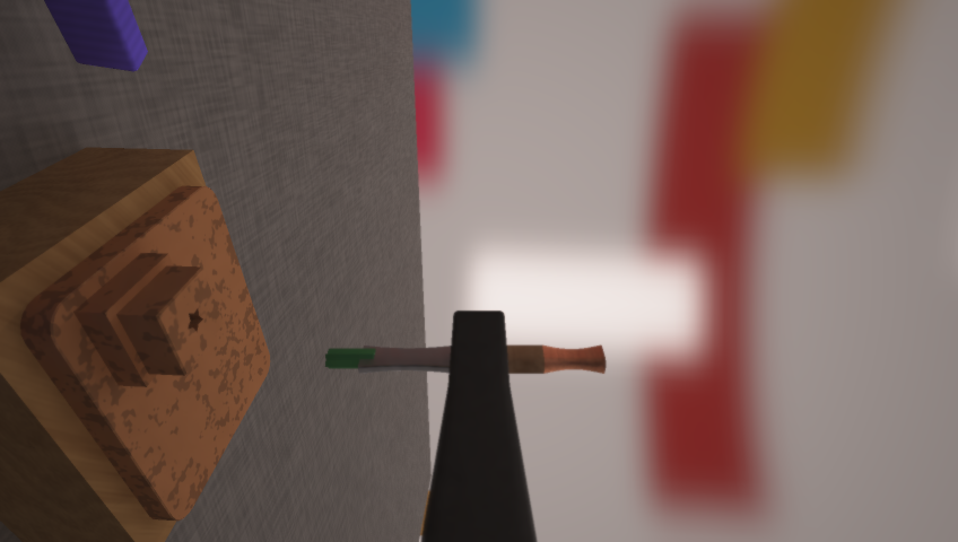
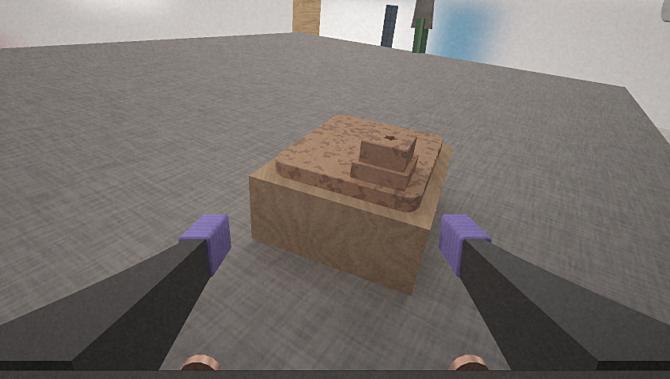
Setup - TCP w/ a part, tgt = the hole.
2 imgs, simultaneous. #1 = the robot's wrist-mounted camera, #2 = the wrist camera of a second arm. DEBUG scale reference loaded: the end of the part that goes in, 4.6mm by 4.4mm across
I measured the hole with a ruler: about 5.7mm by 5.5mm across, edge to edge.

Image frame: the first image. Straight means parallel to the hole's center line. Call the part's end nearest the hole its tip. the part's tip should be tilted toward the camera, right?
no
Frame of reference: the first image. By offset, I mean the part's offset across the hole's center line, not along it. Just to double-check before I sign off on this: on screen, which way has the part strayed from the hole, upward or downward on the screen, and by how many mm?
Downward, 7 mm
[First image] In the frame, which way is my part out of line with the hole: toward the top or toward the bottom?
bottom
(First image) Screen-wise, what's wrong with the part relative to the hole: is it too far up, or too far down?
It's too far down on the screen.
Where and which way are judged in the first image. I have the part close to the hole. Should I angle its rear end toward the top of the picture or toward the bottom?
Bottom
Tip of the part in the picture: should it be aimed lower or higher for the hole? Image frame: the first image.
higher
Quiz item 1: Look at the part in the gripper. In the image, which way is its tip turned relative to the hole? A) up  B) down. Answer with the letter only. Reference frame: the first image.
B
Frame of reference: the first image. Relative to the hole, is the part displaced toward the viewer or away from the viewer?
Away from the viewer
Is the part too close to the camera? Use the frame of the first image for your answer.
No.
